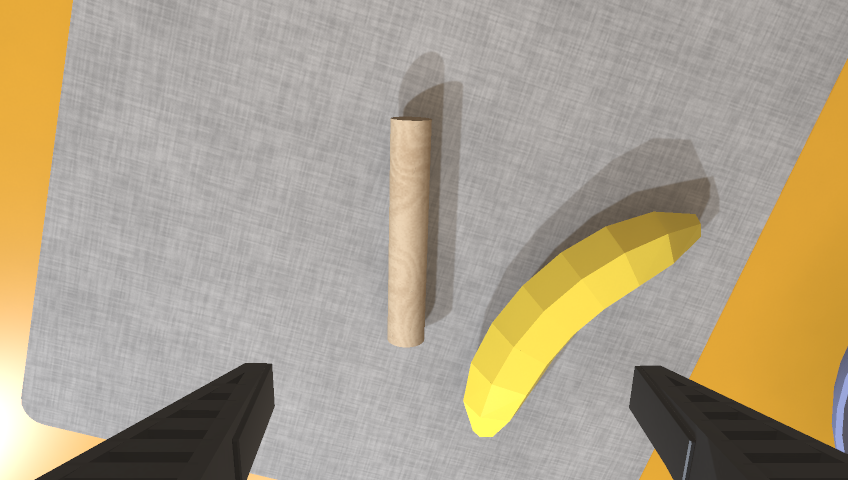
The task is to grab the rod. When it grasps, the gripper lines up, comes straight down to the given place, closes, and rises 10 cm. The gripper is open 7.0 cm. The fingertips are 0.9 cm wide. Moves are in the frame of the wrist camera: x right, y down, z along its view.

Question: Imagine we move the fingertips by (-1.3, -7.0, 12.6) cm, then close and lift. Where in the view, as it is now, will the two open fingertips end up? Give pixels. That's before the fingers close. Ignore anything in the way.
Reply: (320, 137) and (491, 141)

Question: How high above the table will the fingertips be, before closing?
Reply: 0.8 cm

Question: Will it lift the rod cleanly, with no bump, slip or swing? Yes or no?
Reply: Yes

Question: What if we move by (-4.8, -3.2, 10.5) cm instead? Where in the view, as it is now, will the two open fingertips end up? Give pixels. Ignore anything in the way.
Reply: (215, 228) and (403, 230)

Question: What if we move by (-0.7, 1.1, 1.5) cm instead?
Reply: (260, 416) and (577, 417)
